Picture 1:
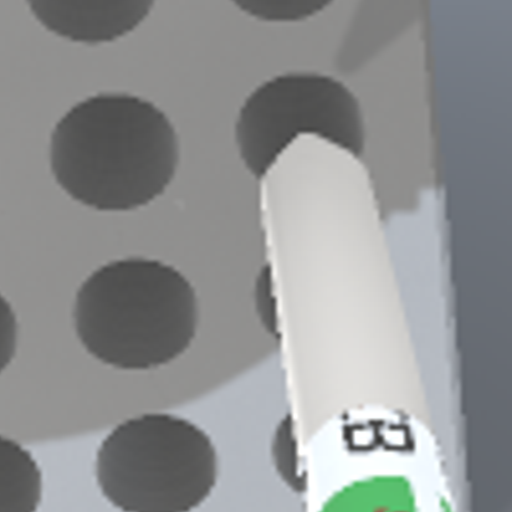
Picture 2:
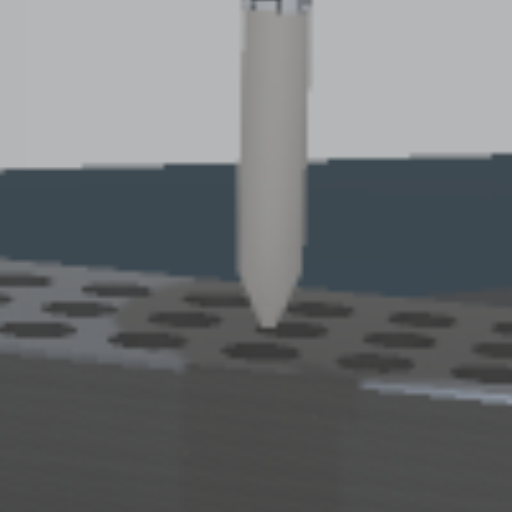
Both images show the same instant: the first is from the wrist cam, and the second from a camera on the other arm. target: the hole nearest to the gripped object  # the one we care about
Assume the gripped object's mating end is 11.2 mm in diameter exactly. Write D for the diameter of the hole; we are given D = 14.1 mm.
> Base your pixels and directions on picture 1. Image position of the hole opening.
x=301, y=132
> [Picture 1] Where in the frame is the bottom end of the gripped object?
x=306, y=144
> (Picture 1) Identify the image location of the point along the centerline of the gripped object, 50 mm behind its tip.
x=365, y=440
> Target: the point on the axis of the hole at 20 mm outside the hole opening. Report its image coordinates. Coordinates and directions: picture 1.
x=319, y=229
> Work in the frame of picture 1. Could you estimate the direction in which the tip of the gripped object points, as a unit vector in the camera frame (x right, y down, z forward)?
[-0.01, -0.31, 0.95]
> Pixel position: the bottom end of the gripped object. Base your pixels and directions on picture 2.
x=268, y=325
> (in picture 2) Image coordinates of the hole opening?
x=261, y=351
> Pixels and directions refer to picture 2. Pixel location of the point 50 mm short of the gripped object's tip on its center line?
x=276, y=31
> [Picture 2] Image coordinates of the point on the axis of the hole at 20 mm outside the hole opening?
x=264, y=238
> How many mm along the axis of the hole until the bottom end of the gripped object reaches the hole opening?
4.8 mm
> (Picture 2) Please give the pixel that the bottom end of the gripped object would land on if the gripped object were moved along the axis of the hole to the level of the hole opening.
x=267, y=352
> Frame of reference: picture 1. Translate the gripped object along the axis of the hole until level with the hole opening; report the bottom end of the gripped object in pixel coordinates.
x=302, y=122
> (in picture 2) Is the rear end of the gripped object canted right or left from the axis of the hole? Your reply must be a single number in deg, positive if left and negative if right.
0
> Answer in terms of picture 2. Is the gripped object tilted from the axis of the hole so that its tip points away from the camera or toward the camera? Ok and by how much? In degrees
0°
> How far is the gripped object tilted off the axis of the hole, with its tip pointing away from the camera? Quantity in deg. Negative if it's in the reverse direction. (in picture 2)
0
